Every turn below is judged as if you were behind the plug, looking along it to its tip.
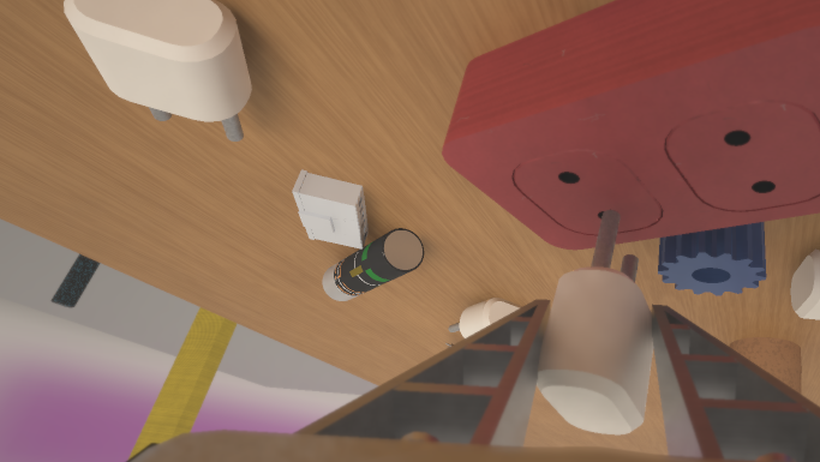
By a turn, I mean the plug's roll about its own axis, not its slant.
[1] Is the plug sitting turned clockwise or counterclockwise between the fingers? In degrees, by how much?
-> counterclockwise, 18 degrees

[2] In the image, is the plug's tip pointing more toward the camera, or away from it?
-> away
